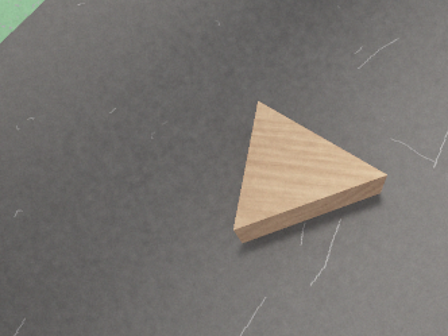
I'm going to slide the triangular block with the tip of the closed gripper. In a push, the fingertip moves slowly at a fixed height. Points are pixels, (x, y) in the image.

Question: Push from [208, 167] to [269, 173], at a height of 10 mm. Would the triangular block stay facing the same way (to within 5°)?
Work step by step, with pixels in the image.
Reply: In the image, it goes mostly right.
The center of mass is at [294, 175].
The push's line passes through the center of mass.
Pushing right, through the center of mass, slides it with almost no turn.
Answer: Yes.
